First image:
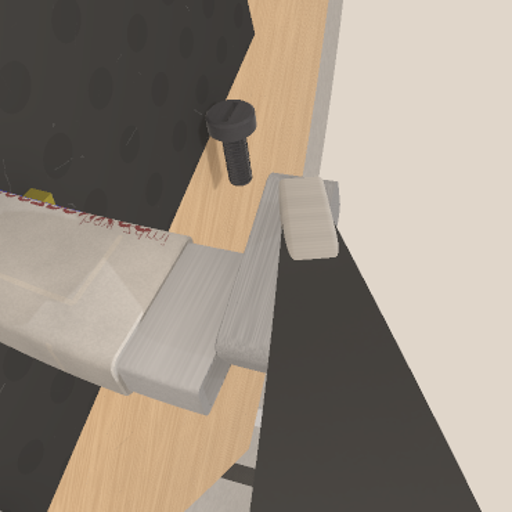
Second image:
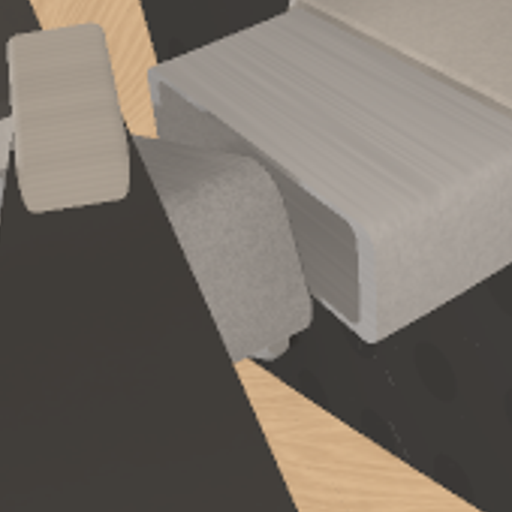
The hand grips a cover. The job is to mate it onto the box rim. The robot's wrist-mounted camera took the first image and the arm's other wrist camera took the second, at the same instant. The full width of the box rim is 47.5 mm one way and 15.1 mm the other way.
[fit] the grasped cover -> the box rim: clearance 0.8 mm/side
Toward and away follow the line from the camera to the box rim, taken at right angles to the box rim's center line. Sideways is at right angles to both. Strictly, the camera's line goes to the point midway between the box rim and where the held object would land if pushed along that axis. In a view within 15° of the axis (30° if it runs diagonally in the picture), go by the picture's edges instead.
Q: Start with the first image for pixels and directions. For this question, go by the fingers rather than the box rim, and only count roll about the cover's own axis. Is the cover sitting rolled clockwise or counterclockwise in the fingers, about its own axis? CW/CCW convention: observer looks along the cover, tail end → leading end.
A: Counterclockwise
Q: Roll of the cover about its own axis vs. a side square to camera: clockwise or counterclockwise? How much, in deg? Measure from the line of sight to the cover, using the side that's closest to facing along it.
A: Clockwise, 18°
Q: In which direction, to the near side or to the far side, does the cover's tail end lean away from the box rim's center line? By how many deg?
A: 0°
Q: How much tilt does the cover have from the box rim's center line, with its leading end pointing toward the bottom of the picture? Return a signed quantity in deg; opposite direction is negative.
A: -1
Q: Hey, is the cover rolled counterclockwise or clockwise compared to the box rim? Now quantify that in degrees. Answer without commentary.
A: Counterclockwise, 20°
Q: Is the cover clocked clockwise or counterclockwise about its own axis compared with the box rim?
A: Counterclockwise
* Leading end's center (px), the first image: (251, 267)
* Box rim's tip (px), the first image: (235, 333)
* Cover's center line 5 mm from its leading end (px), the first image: (268, 270)
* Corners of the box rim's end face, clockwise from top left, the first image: (261, 253), (264, 285), (207, 418), (197, 393)
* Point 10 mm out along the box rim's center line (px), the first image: (271, 341)
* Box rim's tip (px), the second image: (249, 192)
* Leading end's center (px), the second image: (195, 217)
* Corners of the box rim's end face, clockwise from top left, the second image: (144, 62), (373, 233), (377, 351), (161, 162)
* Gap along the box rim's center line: 0 mm
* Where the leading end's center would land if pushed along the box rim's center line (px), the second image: (198, 215)
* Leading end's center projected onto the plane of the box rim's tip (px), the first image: (249, 266)
